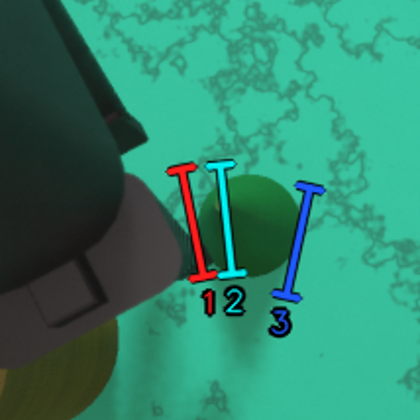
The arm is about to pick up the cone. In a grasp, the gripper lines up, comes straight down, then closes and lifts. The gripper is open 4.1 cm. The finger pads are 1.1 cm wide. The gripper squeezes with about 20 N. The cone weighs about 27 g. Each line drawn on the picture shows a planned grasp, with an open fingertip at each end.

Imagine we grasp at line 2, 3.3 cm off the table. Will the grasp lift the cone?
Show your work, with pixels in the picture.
Open fingertips: (220, 165) and (232, 274)
Way in: clear.
The fingers overlap it by 2.1 cm from their tips.
Width at the pads: 1.9 cm
Once gripped, the pads press on it about 20° from head-on.
Weight: about 27 g
Center of mass: (242, 220), 0.3 cm horizontally from the middle of where it's gripped
The pads can hold that.
Answer: Yes
